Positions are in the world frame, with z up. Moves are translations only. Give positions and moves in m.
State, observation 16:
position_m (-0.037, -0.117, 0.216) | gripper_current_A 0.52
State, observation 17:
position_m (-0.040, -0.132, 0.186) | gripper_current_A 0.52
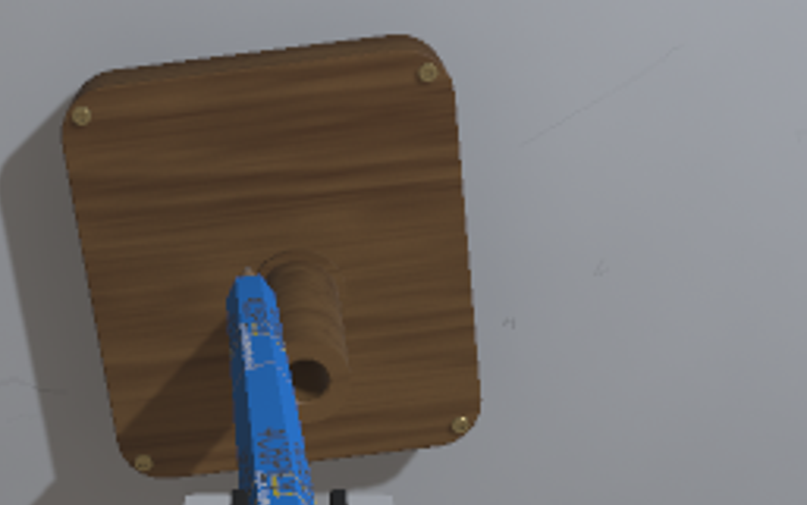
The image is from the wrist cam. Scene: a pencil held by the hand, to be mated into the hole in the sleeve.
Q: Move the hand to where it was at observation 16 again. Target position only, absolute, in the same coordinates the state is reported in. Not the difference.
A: (-0.037, -0.117, 0.216)
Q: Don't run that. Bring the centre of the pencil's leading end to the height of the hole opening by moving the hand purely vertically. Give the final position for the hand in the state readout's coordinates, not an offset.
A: (-0.040, -0.132, 0.181)
